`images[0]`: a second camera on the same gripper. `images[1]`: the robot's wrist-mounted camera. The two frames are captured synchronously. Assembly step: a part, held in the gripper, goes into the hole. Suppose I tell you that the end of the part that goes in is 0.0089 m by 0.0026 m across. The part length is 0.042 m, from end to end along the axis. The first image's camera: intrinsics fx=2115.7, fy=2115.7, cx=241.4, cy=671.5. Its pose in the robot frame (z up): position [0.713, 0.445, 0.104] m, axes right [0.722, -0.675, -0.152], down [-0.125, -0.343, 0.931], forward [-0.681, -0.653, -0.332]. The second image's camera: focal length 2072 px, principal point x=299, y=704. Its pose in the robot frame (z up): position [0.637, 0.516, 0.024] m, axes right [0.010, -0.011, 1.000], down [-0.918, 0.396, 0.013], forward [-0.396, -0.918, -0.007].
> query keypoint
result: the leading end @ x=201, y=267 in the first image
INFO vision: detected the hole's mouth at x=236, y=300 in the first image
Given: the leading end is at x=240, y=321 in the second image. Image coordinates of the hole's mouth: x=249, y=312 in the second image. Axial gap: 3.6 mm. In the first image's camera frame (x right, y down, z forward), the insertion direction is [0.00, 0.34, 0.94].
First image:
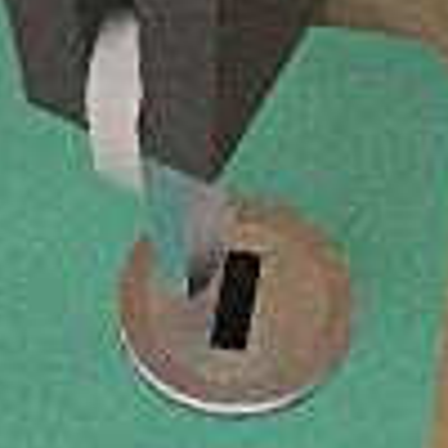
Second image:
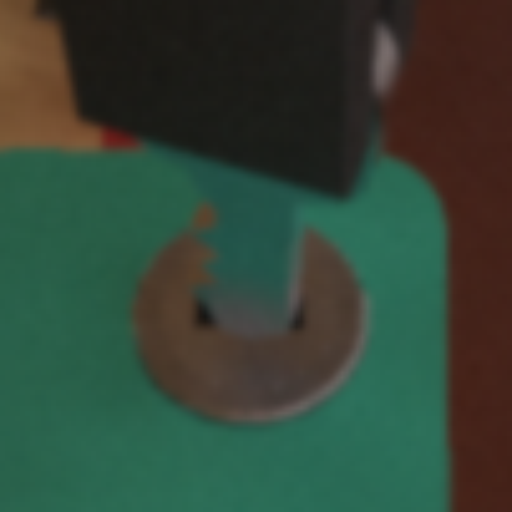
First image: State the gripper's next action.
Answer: Swing the part's rear end 2 degrees farther from the camera, pivoting on its leading end. Twist it 19 degrees counterclockwise, as seen from its rear end. Shift the part 2.8 mm right and 1.1 mm closer to the camera. Then slide it straight in.
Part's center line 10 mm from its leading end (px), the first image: x=197, y=203
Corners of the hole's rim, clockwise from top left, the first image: x=226, y=249, x=263, y=254, x=246, y=352, x=209, y=347
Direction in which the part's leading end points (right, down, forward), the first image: [0.01, 0.30, 0.95]
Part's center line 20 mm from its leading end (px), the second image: x=243, y=182
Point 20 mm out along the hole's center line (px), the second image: x=242, y=175
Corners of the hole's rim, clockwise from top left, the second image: x=194, y=295, x=304, y=296, x=304, y=328, x=193, y=327
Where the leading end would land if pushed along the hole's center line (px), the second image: x=241, y=343
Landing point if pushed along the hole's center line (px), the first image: x=201, y=289
